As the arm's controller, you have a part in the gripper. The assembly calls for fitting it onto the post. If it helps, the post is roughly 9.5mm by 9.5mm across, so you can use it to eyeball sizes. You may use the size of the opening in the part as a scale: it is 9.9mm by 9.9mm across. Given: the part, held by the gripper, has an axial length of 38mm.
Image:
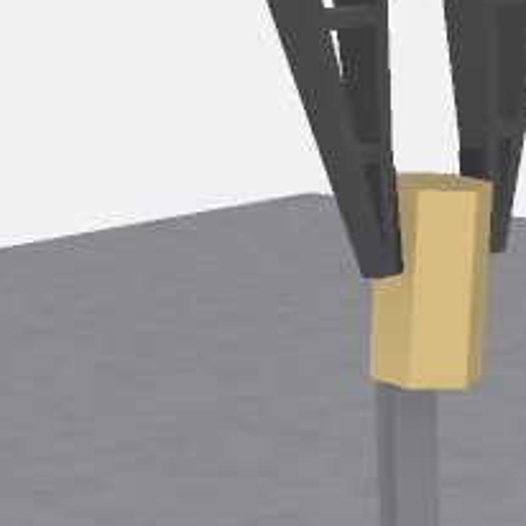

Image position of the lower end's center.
(425, 377)
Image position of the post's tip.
(405, 382)
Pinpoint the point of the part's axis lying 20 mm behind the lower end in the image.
(430, 276)
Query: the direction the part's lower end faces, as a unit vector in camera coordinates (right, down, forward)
[-0.05, 0.93, 0.37]
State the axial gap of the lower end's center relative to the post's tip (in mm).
1.5
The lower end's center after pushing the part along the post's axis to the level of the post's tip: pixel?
(425, 385)
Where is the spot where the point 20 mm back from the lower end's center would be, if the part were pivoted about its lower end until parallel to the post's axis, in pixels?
(423, 276)
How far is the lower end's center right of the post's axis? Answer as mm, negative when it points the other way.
4.0
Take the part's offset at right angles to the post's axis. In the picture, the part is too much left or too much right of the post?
Too much right
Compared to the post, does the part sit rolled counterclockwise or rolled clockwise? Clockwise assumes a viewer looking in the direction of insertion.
Counterclockwise
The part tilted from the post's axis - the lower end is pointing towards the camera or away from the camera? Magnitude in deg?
1 degree away
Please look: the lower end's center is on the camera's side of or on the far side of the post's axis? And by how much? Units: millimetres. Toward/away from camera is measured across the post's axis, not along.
Hard to tell from this view: somewhere between 12.0 mm to the camera's side and 1.0 mm to the camera's side. I'd look again from closer, or from another side.
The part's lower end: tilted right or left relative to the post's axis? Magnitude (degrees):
4 degrees left
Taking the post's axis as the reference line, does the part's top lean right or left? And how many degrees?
4 degrees right
